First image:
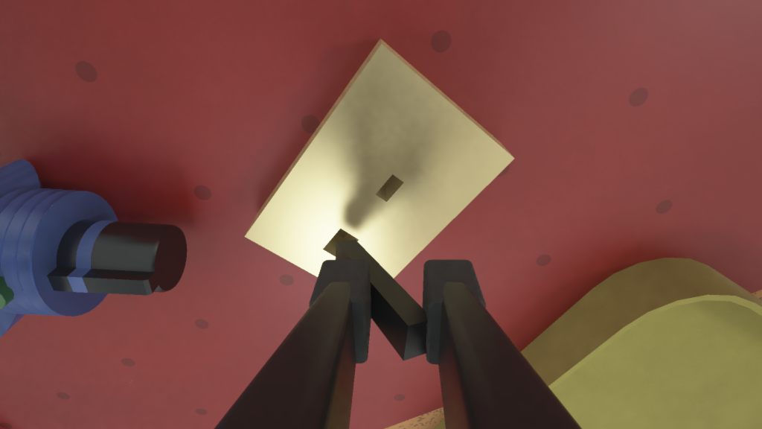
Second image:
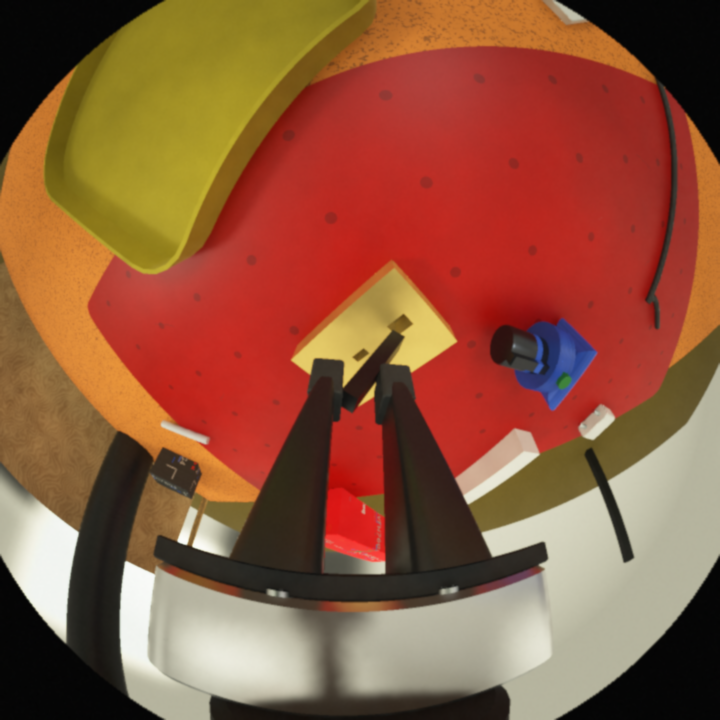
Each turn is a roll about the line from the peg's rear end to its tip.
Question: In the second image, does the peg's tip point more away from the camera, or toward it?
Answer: Away
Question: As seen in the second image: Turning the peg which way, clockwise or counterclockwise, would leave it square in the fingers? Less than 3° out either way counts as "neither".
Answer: Counterclockwise
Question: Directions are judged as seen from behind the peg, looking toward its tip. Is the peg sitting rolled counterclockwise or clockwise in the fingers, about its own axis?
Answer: Clockwise
